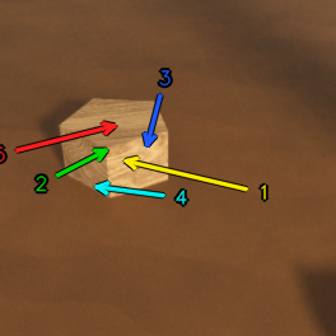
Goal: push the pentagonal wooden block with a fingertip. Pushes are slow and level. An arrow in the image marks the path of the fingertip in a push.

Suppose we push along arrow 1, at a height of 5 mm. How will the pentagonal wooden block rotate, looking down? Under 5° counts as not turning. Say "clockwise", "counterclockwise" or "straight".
straight
